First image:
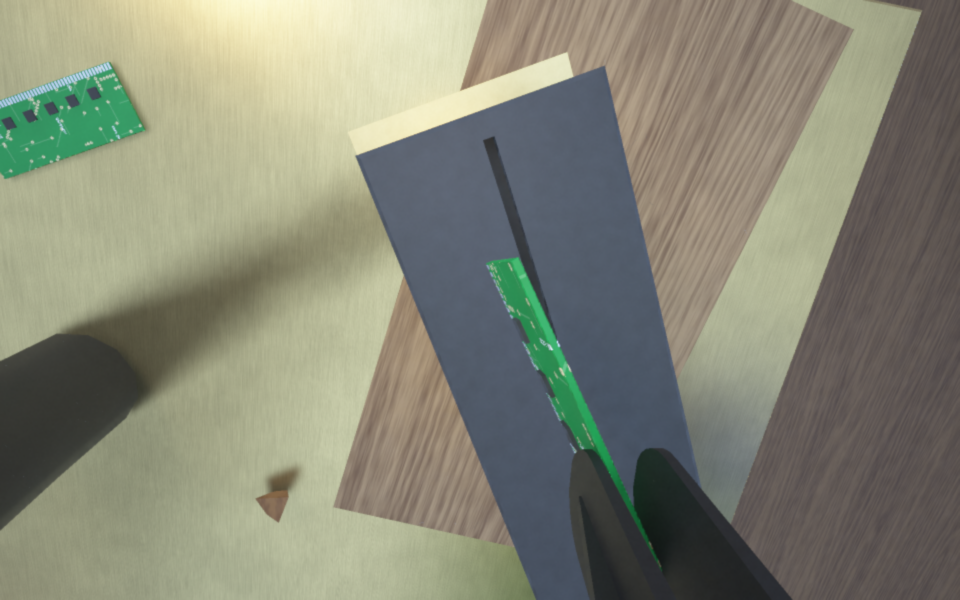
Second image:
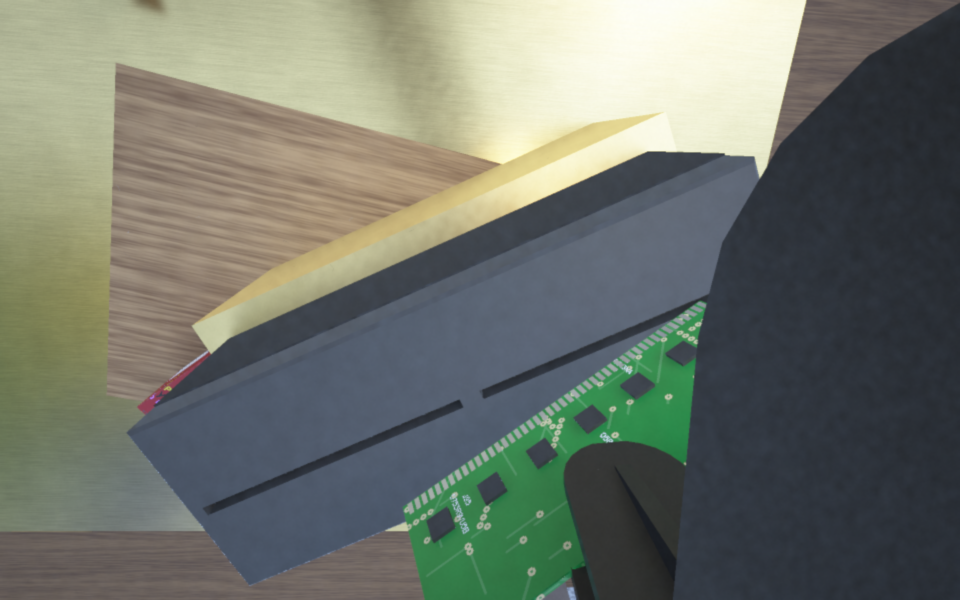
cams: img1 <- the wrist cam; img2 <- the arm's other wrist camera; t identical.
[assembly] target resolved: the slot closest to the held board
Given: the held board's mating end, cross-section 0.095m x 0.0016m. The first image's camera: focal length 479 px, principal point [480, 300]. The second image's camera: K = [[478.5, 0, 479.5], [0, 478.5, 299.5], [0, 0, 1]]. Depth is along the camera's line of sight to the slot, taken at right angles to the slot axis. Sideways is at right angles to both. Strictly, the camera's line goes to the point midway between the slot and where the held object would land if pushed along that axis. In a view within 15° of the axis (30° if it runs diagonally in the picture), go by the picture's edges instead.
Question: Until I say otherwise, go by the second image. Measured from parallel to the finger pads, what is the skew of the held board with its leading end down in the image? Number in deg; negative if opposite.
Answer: -1
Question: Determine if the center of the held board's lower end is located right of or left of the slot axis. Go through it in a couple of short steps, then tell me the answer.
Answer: Leading end at [558, 401], slot at [617, 337]
Gap along the axis ≈ 31.2 mm
Pushed straight in, it lands at [536, 352]
Its miss has a component of 80.3 px left
Scale that way ≈ 3.04 px/mm
Offset = 80.3 / 3.04 = 26.4 mm
So: left
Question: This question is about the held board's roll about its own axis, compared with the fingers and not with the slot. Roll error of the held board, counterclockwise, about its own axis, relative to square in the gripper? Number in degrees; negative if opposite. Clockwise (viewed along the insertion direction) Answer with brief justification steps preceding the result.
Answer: Across its leading end, its midline runs from [412, 502] to [693, 307]
Square in the fingers, that would run from [385, 440] to [699, 369]
So it's rolled about 26° counterclockwise
So: 26
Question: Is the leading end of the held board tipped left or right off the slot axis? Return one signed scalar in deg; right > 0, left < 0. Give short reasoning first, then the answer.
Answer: Leading end at [558, 401]
10 mm back along its center line: [577, 421]
If it were straight, that would be at [567, 422]
The difference has a component of 10.0 px right
At about 4.07 px/mm, that's 10.0 / 4.07 = 2.5 mm
Its back end leans asin(2.5 / 10) = 14° that way, so its leading end points left
So: -14
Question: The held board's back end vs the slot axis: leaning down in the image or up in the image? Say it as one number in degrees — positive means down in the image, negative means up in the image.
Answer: 0
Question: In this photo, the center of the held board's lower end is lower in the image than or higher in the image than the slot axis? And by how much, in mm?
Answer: lower, 4.5 mm
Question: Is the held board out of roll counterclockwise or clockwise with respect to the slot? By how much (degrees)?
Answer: counterclockwise, 5°
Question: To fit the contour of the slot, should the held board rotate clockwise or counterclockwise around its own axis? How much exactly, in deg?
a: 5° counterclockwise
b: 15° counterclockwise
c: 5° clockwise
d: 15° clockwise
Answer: c
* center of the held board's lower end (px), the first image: [564, 424]
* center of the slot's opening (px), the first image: [537, 293]
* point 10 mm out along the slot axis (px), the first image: [544, 304]
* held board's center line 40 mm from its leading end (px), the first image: [622, 494]
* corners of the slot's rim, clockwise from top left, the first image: [483, 142], [495, 138], [582, 417], [572, 420]
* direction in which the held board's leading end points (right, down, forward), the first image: [-0.09, -0.07, 0.99]
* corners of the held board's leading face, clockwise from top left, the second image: [410, 500], [692, 305], [694, 309], [413, 504]
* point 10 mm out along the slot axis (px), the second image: [629, 349]
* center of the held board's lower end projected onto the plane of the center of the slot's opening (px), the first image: [541, 371]
